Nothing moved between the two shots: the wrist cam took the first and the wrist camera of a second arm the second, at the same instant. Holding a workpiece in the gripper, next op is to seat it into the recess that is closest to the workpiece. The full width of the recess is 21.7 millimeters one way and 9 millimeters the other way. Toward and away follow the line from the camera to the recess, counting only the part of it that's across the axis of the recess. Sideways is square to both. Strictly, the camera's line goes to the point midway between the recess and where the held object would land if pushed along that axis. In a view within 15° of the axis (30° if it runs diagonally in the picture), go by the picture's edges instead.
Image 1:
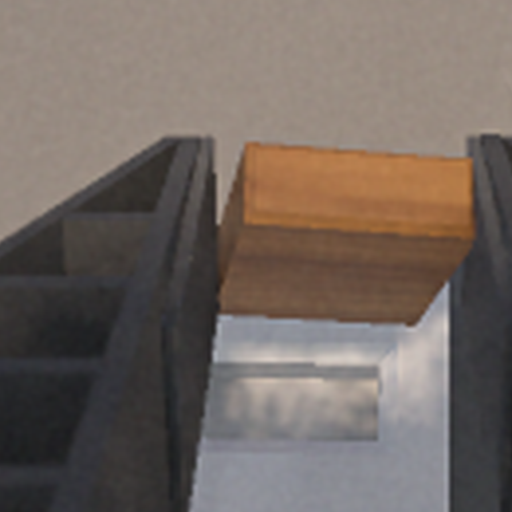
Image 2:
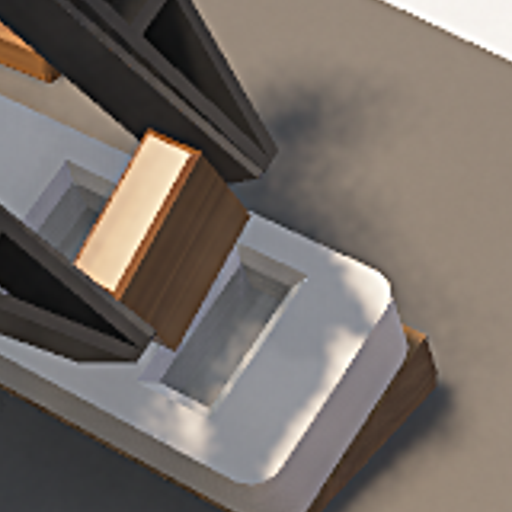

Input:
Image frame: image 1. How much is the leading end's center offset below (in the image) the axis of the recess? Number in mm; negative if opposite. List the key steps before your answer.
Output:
Leading end at [313, 287], recess at [283, 396]
Gap along the axis ≈ 26.3 mm
Pushed straight in, it lands at [317, 355]
Its miss has a component of 41.4 px up in the image
Scale that way ≈ 8.53 px/mm
Offset = 41.4 / 8.53 = 4.9 mm
=> -4.9

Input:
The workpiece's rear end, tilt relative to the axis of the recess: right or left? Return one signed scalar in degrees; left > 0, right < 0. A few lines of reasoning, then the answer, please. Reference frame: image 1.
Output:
Leading end at [313, 287]
20 mm back along its center line: [353, 207]
If it were straight, that would be at [309, 220]
The difference has a component of 43.8 px right
At about 11.42 px/mm, that's 43.8 / 11.42 = 3.8 mm
Its rear end leans asin(3.8 / 20) = 11° that way, so its leading end points left
=> -11

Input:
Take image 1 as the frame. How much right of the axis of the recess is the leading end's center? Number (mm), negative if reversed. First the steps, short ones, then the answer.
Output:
Leading end at [313, 287], recess at [283, 396]
Gap along the axis ≈ 26.3 mm
Pushed straight in, it lands at [317, 355]
Its miss has a component of 33.5 px right
Scale that way ≈ 8.78 px/mm
Offset = 33.5 / 8.78 = 3.8 mm
=> +3.8
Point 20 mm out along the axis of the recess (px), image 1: [277, 351]
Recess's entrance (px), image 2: [222, 328]
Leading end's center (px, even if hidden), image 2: [191, 273]
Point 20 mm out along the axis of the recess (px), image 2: [188, 260]
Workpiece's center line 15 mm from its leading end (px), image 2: [155, 237]
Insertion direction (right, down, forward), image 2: [0.22, 0.45, 0.87]
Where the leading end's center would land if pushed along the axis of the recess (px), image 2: [236, 363]
